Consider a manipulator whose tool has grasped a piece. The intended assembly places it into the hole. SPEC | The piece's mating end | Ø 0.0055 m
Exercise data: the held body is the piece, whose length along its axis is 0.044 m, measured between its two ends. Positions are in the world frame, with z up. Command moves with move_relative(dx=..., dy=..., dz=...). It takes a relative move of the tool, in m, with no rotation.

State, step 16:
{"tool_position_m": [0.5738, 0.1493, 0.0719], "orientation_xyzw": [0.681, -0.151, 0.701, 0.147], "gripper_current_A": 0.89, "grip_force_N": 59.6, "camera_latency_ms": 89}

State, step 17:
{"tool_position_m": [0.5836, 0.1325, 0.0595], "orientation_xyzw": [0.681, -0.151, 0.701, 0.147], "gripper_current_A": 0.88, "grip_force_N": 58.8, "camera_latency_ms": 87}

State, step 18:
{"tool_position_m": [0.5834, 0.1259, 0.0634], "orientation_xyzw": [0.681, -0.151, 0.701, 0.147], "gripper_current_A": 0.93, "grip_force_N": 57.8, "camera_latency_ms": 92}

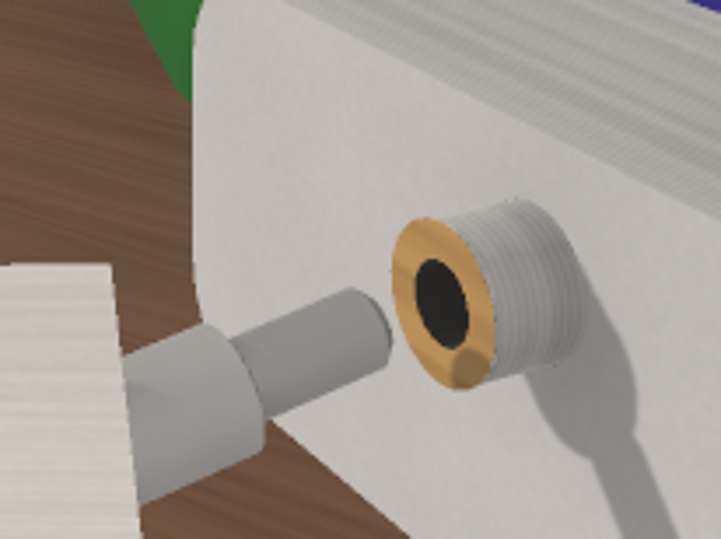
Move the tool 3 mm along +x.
move_relative(dx=0.0030, dy=0.0000, dz=0.0000)
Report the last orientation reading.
[0.681, -0.151, 0.701, 0.147]
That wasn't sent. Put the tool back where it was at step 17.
move_relative(dx=0.0002, dy=0.0066, dz=-0.0039)
